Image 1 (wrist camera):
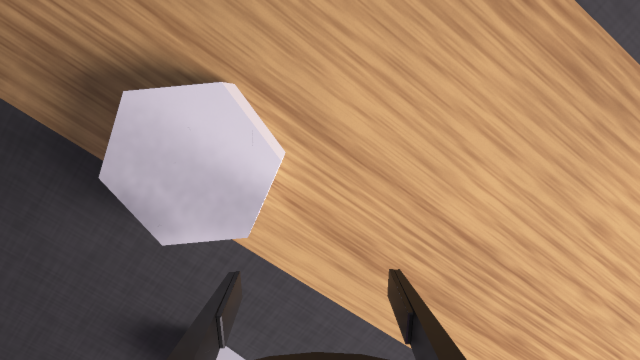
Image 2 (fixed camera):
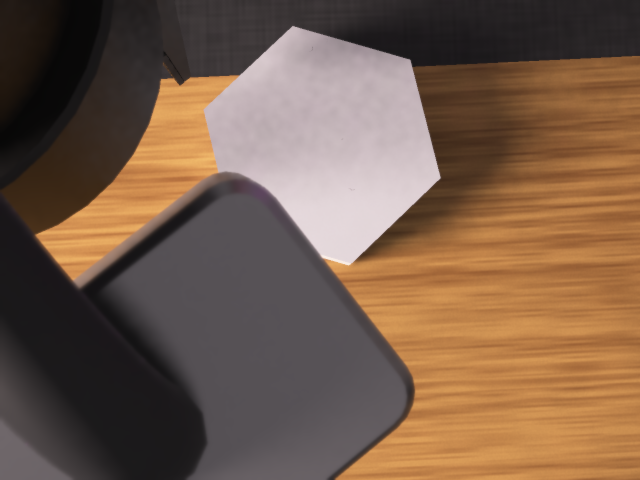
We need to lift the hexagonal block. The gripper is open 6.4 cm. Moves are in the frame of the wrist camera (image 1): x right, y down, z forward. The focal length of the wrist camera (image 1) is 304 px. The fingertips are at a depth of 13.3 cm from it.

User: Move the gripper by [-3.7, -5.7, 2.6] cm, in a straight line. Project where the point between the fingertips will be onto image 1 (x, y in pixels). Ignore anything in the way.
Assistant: [245, 158]

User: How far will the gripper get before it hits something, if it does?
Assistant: About 4.6 cm

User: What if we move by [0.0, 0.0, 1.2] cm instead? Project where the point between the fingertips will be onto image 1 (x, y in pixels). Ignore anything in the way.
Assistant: [315, 274]

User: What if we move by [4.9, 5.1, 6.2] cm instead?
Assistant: [393, 330]

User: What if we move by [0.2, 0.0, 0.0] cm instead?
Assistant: [319, 283]

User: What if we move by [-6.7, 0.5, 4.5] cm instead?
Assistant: [202, 265]

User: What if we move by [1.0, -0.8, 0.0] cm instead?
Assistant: [338, 264]

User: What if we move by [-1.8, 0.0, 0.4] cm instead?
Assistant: [276, 279]

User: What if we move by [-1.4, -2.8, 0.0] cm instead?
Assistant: [282, 219]

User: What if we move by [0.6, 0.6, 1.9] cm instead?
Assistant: [328, 281]
